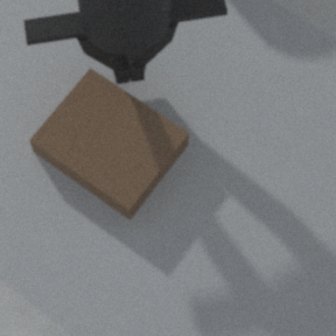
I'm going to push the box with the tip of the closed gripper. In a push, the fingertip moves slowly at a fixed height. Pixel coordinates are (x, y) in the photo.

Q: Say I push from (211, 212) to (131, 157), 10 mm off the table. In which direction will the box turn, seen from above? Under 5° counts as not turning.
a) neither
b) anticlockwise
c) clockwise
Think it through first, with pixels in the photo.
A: In the photo, it goes mostly left.
The center of mass is at (109, 142).
The push's line passes through the center of mass.
Pushing left, through the center of mass, slides it with almost no turn.
Answer: a
